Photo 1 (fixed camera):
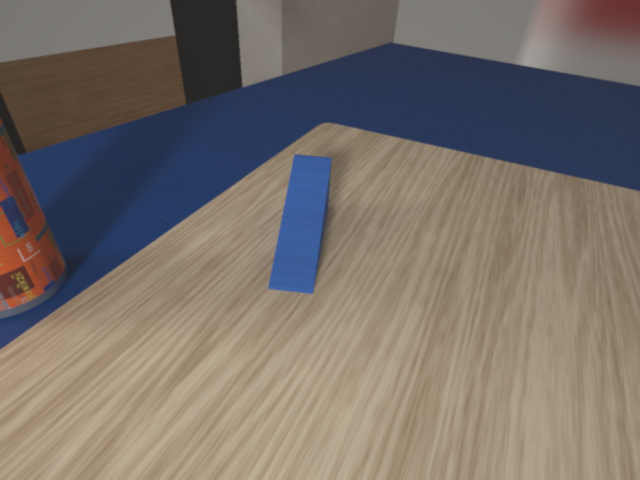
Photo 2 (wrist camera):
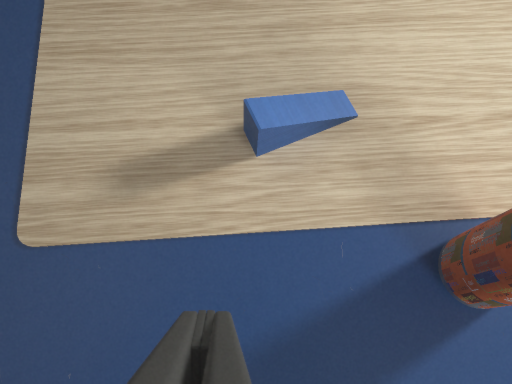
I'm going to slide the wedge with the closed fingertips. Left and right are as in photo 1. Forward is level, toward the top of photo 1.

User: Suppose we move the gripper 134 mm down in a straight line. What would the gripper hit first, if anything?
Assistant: Nothing
